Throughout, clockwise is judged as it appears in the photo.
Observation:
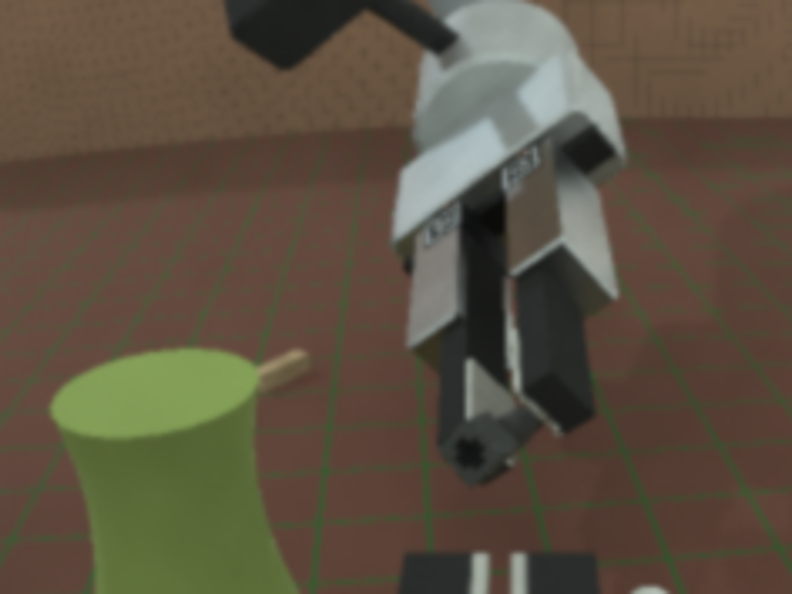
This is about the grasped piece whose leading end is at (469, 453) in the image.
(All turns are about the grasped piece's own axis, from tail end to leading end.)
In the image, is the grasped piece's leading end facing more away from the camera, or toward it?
Toward

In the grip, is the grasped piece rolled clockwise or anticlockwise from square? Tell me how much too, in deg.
12° anticlockwise
